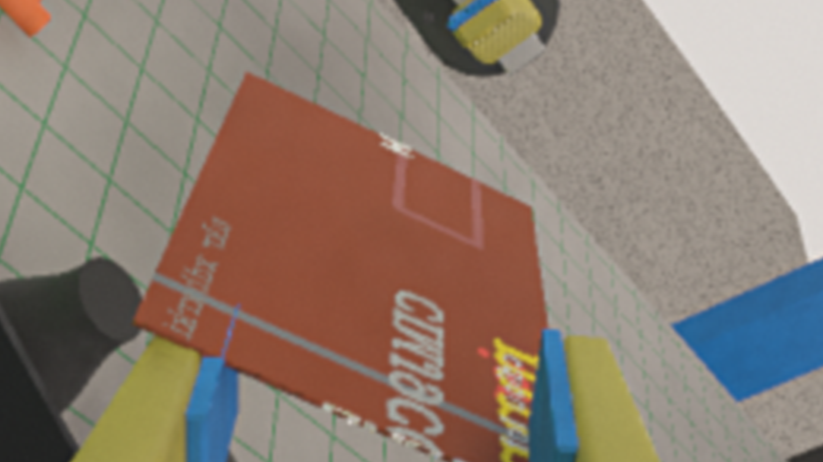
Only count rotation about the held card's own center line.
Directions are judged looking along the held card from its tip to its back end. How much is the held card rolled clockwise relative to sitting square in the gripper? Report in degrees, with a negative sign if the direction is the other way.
-22
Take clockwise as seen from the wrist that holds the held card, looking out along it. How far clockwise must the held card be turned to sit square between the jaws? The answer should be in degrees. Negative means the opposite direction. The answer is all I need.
-22
